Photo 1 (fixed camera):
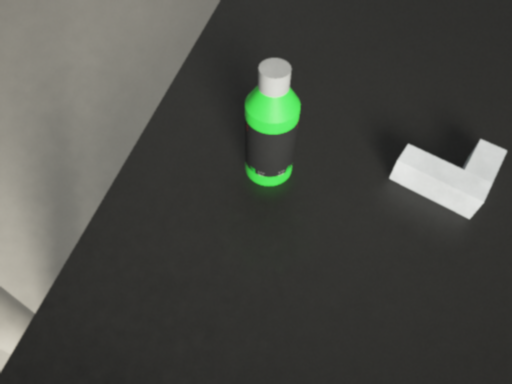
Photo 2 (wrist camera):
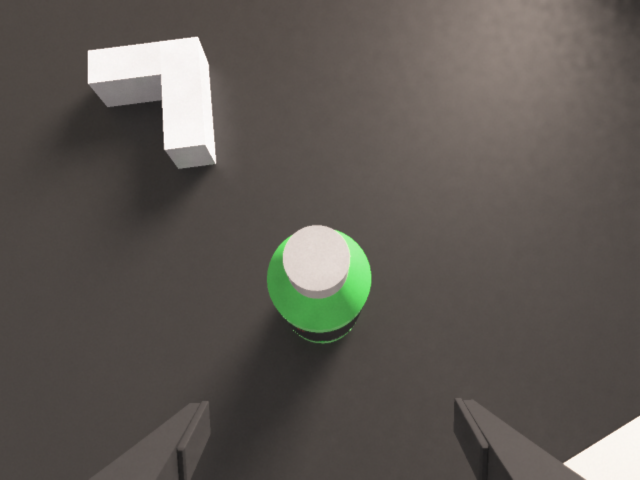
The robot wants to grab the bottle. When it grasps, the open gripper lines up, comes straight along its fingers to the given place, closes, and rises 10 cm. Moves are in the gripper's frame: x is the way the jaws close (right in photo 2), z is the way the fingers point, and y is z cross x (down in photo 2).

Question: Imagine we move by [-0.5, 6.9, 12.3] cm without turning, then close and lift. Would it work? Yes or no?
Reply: No

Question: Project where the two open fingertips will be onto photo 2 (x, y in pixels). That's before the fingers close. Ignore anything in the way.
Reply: [265, 416] and [379, 415]

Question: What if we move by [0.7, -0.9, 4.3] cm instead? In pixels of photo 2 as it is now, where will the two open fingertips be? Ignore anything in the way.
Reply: [260, 325] and [440, 322]

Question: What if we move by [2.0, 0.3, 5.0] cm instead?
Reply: [300, 350] and [472, 347]

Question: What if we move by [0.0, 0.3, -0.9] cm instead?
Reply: [201, 446] and [463, 444]

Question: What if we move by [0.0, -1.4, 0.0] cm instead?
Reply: [206, 364] and [454, 360]
